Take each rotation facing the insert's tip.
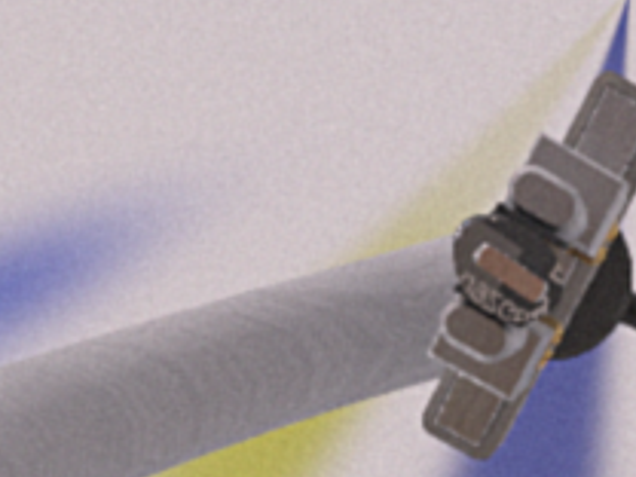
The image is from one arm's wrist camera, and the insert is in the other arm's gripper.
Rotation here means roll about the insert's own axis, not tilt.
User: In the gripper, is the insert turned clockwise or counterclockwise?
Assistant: Clockwise
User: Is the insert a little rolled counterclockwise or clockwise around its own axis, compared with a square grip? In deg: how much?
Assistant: Clockwise, 4 degrees
